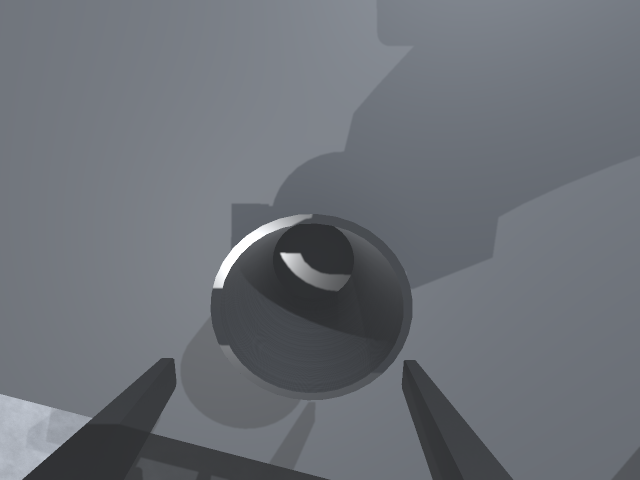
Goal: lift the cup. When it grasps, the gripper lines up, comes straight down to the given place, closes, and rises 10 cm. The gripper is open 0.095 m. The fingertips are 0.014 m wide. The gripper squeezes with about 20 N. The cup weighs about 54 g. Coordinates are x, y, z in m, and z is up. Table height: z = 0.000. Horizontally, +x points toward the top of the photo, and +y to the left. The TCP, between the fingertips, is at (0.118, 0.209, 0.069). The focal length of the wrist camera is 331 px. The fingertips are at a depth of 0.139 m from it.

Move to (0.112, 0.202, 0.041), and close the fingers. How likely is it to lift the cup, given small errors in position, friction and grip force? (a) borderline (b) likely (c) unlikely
c

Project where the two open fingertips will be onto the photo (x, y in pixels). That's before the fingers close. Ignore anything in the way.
(212, 348) and (401, 349)
